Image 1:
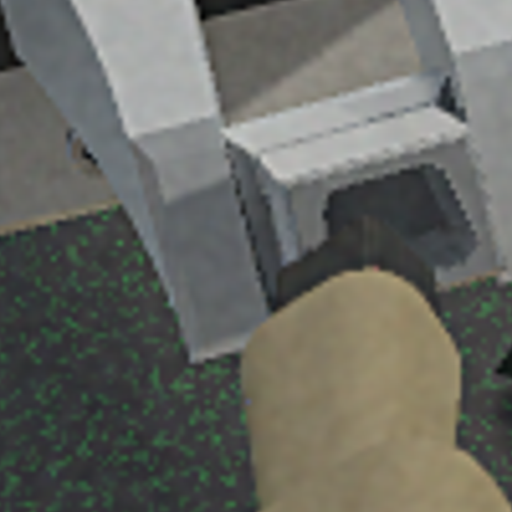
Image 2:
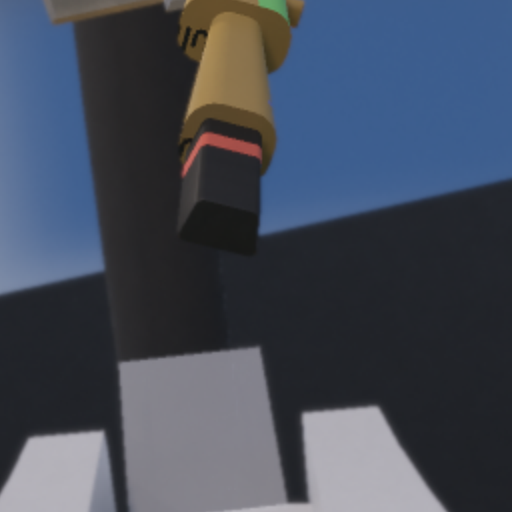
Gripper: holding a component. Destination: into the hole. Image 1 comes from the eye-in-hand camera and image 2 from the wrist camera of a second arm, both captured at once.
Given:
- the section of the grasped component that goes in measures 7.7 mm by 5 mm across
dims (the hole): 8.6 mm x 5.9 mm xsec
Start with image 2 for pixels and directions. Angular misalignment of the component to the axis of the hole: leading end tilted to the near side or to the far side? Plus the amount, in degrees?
Near side, 7°
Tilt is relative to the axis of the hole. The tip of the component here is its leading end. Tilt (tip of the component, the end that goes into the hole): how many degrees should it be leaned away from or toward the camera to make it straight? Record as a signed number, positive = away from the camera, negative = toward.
7°
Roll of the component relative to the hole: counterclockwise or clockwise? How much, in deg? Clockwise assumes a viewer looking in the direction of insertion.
Counterclockwise, 19°
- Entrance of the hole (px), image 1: (394, 227)
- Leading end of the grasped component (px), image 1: (349, 281)
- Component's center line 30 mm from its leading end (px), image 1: (352, 480)
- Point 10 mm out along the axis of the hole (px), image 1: (415, 248)
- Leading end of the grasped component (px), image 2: (222, 227)
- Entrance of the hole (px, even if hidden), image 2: (192, 388)
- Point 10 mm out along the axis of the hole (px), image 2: (182, 305)
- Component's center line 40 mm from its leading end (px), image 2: (234, 42)
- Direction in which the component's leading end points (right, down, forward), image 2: [-0.04, 0.63, -0.78]
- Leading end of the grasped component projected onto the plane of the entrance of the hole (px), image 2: (246, 376)
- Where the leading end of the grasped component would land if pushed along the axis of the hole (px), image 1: (314, 238)
